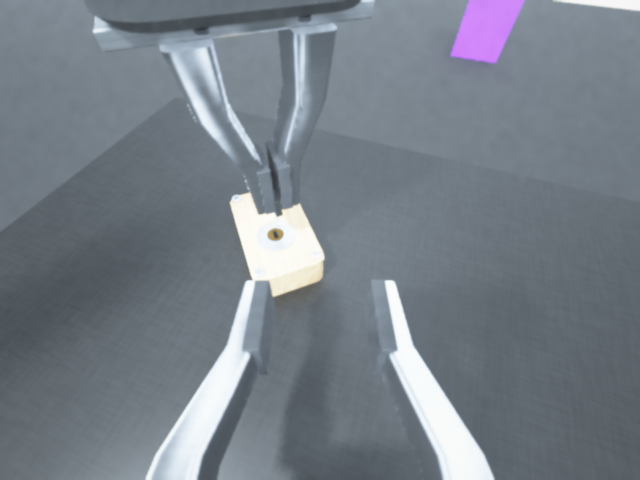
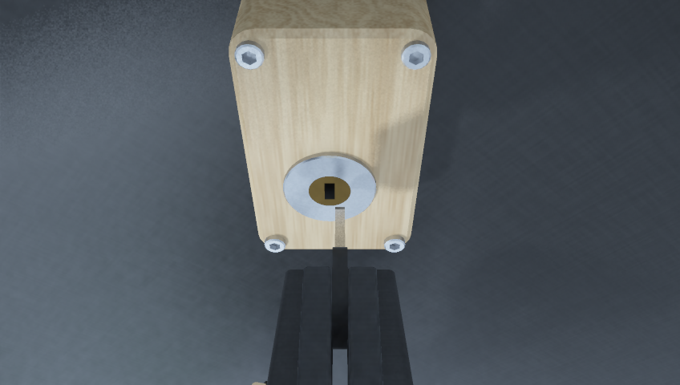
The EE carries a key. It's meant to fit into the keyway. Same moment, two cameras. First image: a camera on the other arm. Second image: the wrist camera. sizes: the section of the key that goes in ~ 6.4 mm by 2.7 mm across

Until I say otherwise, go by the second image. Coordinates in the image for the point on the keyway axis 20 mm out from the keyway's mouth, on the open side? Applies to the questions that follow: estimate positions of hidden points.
[328, 244]
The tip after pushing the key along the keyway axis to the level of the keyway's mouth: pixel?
[340, 191]
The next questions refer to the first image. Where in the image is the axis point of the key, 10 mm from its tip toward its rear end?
[277, 217]
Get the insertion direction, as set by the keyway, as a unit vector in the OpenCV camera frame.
[-0.02, 0.59, 0.81]
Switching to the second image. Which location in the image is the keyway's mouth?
[329, 191]
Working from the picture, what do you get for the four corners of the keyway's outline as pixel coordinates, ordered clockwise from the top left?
[324, 183], [334, 183], [334, 199], [324, 199]
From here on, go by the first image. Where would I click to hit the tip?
[278, 227]
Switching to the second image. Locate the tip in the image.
[340, 209]
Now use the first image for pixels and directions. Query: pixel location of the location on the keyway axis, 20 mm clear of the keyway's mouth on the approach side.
[272, 215]
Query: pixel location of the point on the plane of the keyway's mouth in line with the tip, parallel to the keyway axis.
[279, 233]
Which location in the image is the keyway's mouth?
[275, 234]
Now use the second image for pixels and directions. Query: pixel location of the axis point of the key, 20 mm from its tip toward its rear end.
[340, 266]
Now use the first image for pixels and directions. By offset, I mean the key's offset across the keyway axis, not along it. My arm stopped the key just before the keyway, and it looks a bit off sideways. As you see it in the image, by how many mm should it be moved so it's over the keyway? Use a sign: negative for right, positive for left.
+3 mm
